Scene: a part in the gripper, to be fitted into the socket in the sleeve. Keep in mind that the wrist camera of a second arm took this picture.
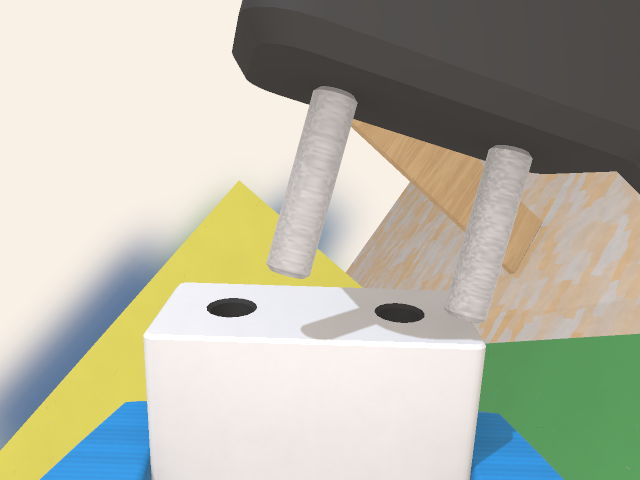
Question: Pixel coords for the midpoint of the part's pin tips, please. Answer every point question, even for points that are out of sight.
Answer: (378, 296)
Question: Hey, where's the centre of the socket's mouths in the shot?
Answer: (315, 309)
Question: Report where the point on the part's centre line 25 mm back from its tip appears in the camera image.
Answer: (447, 51)
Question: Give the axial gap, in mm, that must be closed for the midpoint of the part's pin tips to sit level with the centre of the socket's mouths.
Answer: 4.5 mm
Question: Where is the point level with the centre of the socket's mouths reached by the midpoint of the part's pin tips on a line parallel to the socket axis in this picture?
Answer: (375, 338)
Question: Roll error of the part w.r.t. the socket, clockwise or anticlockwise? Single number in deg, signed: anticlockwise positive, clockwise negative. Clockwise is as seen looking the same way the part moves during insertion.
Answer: +10
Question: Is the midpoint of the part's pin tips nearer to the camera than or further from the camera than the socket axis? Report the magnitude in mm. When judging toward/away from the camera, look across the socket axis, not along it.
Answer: nearer, 6.6 mm
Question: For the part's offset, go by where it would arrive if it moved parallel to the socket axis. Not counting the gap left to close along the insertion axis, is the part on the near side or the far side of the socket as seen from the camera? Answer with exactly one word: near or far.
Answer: near
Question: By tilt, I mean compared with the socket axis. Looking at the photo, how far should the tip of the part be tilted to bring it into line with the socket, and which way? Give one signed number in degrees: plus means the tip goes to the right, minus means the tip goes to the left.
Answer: 13°
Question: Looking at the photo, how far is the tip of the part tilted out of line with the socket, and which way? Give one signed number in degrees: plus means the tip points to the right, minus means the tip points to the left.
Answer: -13°
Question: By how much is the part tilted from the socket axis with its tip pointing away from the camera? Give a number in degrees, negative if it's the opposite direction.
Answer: -14
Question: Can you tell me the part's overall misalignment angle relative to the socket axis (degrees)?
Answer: 19 degrees
